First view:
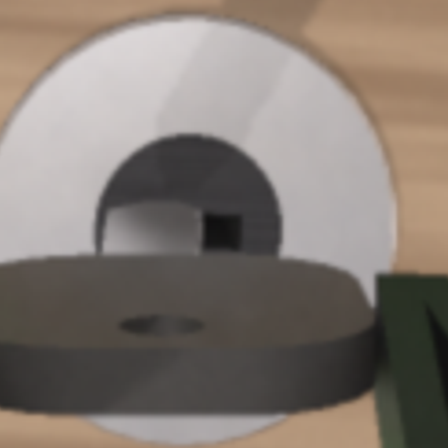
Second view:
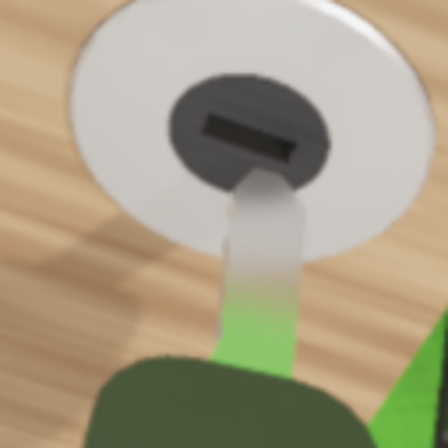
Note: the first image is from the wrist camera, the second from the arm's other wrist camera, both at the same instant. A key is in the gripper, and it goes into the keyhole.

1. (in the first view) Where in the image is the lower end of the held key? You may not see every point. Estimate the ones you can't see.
[161, 216]
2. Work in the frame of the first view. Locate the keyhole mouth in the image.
[188, 230]
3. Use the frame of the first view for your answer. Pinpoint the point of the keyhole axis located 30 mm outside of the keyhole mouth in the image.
[239, 348]
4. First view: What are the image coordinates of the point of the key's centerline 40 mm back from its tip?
[161, 382]
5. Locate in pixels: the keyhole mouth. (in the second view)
[248, 138]
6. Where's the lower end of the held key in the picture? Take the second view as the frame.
[264, 179]
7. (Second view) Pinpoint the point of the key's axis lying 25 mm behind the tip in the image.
[234, 441]
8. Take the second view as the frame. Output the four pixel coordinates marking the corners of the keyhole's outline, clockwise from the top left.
[208, 111], [297, 142], [287, 163], [200, 133]
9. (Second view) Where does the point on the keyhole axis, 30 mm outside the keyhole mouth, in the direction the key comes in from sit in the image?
[180, 443]
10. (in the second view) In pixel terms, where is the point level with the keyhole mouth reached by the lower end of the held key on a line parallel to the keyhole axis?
[269, 157]
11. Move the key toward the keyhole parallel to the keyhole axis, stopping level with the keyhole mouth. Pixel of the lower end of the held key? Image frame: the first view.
[158, 209]
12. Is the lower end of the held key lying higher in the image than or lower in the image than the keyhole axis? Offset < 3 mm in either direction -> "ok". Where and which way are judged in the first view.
ok
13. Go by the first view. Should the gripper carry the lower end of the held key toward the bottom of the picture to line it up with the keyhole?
yes
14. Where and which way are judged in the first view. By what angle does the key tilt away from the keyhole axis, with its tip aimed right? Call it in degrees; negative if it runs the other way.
+4.1
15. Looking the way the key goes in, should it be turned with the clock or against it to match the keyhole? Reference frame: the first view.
With it
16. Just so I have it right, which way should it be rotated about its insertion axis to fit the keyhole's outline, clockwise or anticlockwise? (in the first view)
Clockwise
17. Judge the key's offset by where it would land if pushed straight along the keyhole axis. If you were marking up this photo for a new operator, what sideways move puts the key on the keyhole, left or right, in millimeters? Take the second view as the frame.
Left, 1.9 mm
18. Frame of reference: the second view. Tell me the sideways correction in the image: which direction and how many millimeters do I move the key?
Left, 1.9 mm
